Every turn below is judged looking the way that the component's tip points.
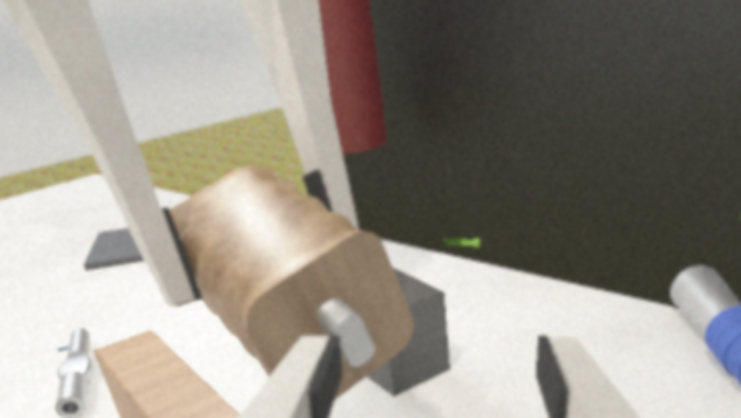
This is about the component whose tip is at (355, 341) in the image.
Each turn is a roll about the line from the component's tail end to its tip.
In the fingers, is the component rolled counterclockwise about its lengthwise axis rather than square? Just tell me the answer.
no
